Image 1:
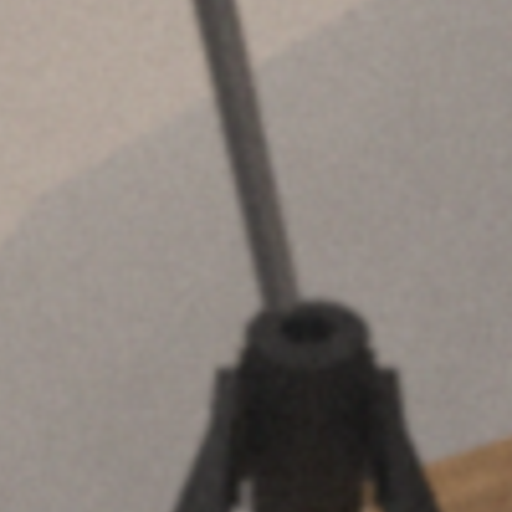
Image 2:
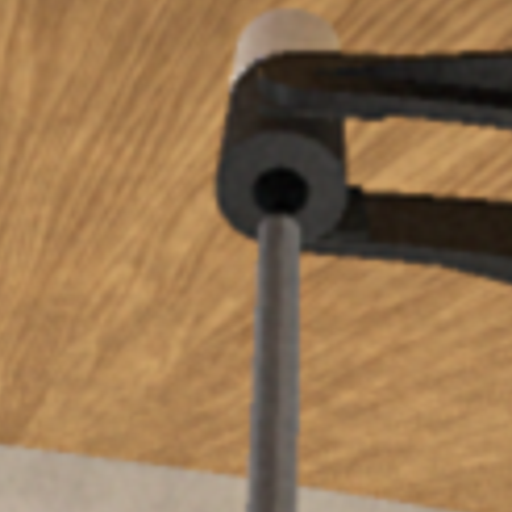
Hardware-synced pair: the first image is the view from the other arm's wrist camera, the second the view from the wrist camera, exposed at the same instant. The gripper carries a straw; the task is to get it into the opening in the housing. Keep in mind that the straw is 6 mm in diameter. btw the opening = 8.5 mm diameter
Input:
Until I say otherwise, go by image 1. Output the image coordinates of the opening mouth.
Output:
[307, 329]
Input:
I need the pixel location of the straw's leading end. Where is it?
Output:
[281, 302]
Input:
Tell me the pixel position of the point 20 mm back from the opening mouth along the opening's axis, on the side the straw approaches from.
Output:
[307, 210]
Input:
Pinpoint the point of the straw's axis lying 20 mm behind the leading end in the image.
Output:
[255, 185]
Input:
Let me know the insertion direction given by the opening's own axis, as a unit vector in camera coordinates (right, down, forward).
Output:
[0.00, 0.95, 0.31]
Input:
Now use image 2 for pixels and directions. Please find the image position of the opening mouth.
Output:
[281, 192]
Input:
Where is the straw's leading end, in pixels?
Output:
[279, 231]
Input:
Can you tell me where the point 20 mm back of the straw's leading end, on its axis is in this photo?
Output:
[276, 331]
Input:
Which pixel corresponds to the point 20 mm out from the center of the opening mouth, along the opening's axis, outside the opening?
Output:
[276, 264]
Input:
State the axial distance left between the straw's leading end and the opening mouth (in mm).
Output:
5
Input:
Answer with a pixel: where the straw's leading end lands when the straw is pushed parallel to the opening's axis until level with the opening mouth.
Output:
[280, 215]
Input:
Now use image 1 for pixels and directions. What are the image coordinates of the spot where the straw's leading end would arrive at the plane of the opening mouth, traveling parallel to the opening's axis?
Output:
[281, 329]
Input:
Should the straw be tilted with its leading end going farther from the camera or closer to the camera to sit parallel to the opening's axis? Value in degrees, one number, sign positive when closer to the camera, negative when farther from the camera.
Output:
1
